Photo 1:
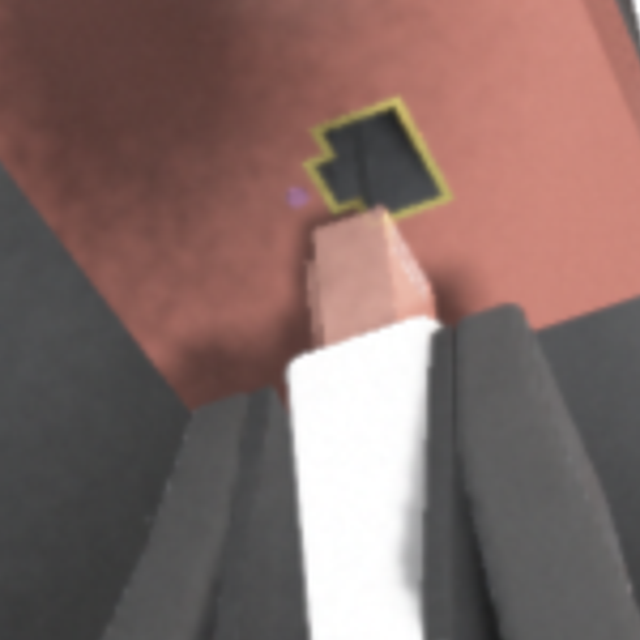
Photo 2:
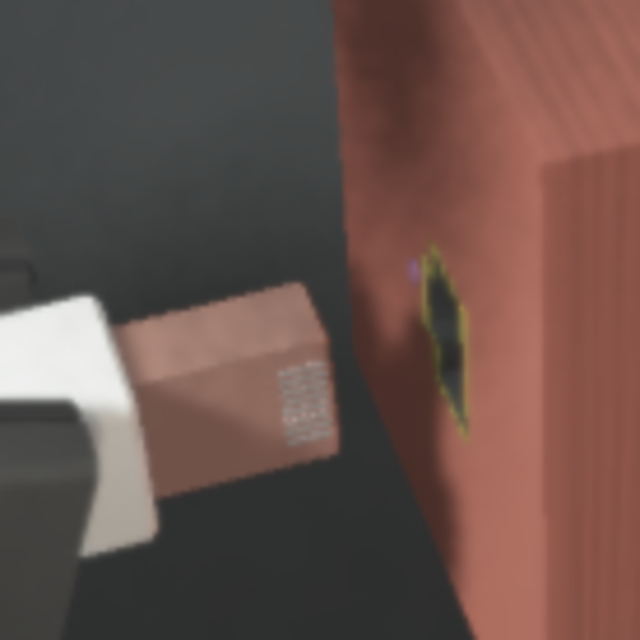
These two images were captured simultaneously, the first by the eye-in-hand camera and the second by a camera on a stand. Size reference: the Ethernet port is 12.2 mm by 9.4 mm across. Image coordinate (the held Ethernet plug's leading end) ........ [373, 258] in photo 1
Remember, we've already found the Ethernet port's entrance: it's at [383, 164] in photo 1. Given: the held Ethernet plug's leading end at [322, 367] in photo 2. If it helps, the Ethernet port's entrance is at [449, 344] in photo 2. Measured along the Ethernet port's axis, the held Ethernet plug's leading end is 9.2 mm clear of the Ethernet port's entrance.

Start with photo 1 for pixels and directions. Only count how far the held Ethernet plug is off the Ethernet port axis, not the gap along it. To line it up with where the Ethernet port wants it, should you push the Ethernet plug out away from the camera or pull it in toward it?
Pull in
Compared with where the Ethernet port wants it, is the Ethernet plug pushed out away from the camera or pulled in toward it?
Pushed out
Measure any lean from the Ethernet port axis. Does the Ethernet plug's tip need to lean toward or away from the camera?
It needs to lean away from the camera.
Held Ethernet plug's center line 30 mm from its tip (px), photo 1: [406, 525]
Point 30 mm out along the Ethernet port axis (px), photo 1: [413, 411]
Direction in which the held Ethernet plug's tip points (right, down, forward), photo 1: [-0.12, -0.79, 0.60]
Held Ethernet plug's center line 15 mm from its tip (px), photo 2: [128, 416]
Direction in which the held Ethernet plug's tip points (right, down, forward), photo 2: [0.96, -0.25, 0.14]
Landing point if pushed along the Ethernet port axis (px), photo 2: [440, 340]
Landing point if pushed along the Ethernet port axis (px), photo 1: [365, 187]
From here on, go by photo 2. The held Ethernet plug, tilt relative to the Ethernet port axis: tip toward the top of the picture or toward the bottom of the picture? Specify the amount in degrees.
Up, 1°
